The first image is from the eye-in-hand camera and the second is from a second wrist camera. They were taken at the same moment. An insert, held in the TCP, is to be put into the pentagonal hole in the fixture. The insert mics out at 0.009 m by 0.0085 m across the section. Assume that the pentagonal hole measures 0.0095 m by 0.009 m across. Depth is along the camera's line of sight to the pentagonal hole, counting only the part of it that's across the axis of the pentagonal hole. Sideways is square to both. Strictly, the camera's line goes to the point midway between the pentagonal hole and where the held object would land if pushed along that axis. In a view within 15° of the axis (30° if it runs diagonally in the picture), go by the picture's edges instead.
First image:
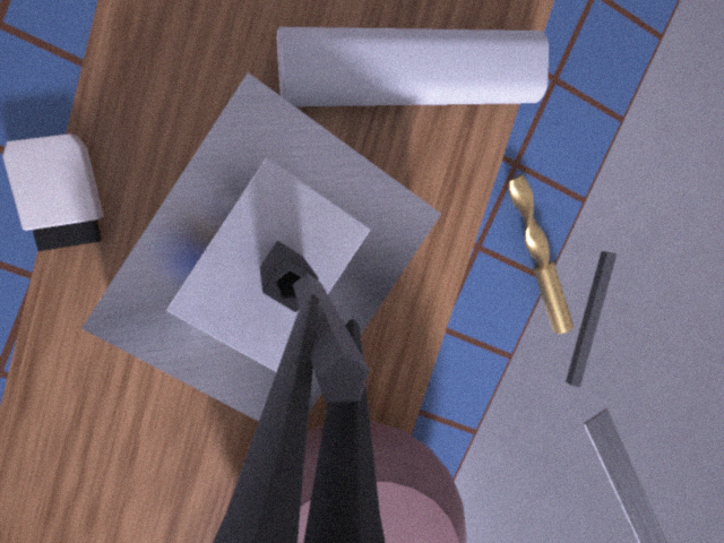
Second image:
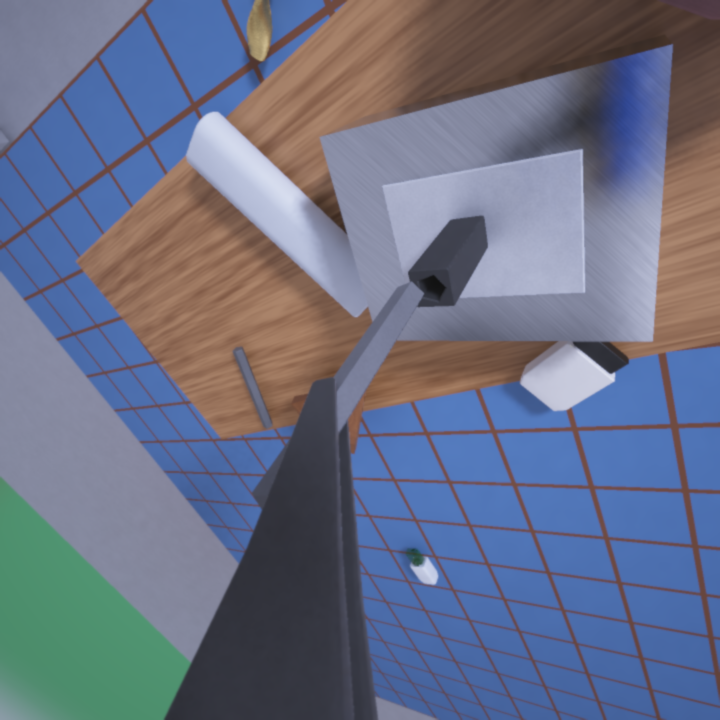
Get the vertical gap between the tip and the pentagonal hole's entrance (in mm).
9 mm

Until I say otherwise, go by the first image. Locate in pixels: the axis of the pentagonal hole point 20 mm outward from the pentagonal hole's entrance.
(296, 297)

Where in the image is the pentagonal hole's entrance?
(290, 285)

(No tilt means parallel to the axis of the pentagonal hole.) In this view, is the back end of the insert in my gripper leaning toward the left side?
Yes

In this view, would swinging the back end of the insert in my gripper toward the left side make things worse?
Yes

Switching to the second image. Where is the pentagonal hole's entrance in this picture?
(431, 288)

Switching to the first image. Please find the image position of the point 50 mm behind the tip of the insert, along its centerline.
(322, 328)

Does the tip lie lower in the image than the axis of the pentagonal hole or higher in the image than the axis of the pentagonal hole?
Higher

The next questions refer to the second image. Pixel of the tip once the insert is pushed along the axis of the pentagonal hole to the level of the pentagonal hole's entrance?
(420, 280)

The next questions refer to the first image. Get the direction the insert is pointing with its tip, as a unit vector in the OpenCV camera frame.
[-0.17, -0.15, 0.97]

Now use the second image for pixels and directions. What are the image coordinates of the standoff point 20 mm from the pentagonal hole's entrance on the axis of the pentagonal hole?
(410, 318)

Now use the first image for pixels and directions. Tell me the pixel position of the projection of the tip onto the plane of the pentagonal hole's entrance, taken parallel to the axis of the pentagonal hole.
(304, 282)

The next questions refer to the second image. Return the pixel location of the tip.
(410, 293)

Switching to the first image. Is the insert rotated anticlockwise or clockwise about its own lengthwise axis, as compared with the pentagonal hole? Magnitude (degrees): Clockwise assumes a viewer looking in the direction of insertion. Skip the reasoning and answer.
Clockwise, 1 degree

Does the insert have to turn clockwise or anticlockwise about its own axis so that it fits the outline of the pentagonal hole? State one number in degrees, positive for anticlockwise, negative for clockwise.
+1

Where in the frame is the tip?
(307, 287)

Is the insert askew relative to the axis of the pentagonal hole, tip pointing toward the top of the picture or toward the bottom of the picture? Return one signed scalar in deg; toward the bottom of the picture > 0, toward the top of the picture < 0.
+1

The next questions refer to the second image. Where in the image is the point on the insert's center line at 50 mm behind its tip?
(344, 395)

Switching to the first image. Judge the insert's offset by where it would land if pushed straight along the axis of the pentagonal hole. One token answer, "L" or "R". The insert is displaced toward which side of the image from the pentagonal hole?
R

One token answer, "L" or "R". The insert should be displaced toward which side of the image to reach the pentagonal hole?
L

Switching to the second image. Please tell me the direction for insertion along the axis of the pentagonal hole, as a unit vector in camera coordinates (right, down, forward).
[0.42, -0.57, 0.71]

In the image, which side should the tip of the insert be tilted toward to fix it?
Right

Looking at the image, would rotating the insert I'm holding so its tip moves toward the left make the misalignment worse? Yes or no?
Yes
